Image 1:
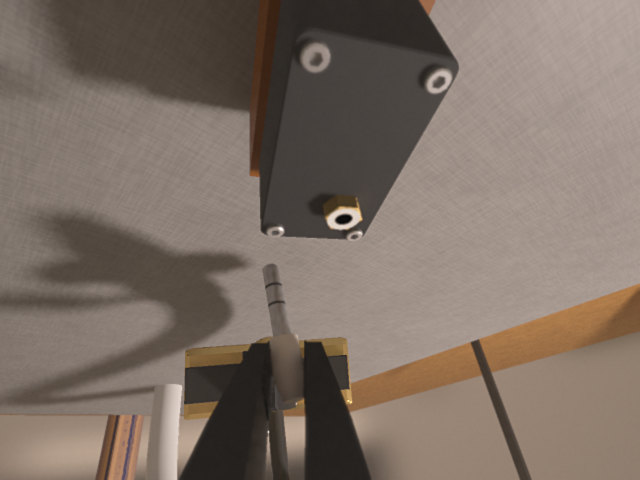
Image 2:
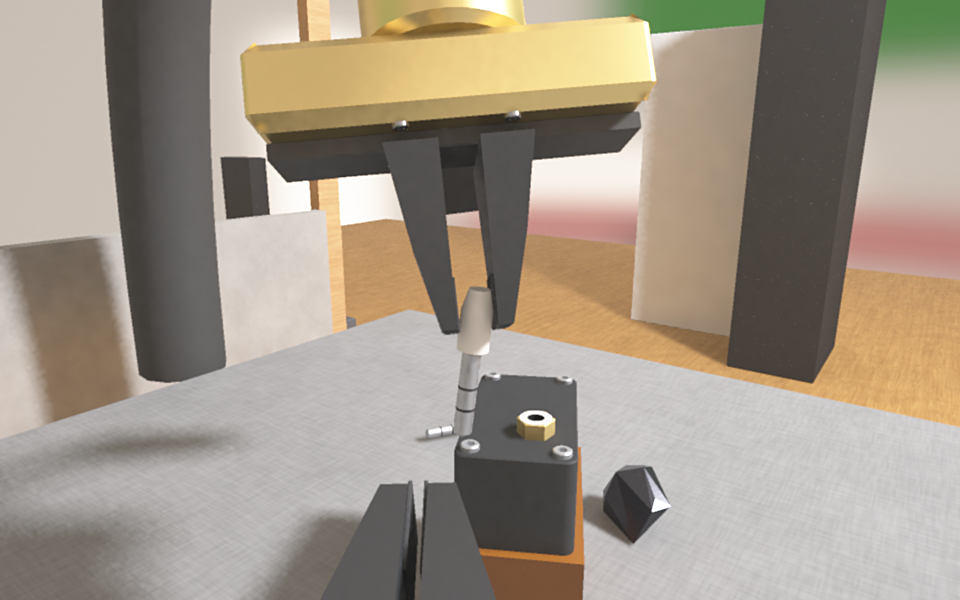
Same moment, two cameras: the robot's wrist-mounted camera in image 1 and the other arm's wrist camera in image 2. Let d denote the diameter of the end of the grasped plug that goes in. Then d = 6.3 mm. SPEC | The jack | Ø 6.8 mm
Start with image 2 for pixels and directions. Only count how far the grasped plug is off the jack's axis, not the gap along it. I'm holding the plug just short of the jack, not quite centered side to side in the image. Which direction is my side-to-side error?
Leftward.

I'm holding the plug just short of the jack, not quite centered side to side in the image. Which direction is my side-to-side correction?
Rightward.

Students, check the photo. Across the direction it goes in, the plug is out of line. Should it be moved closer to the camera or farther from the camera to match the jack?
Farther

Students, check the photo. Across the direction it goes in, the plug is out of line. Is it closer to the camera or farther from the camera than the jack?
Closer

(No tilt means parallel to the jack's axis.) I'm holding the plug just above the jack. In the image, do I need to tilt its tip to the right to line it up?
Yes

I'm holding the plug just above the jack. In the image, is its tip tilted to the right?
No

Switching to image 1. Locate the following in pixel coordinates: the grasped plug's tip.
(269, 266)

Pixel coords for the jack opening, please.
(343, 219)

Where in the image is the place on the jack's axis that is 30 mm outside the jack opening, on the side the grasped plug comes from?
(358, 294)

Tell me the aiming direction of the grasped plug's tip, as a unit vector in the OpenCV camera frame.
[-0.23, -0.81, 0.54]

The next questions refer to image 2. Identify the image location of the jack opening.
(536, 417)

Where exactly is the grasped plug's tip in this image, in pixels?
(461, 433)

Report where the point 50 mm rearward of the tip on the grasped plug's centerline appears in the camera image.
(479, 289)

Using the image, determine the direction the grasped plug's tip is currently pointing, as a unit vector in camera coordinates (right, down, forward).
[-0.12, 0.96, 0.25]

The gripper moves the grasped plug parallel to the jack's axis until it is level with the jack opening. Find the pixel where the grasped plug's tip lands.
(462, 446)

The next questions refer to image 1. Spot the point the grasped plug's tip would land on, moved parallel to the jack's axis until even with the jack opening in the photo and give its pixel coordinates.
(269, 256)

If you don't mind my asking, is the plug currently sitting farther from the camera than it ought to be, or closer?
farther

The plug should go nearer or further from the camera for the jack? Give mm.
Nearer, 19.0 mm.
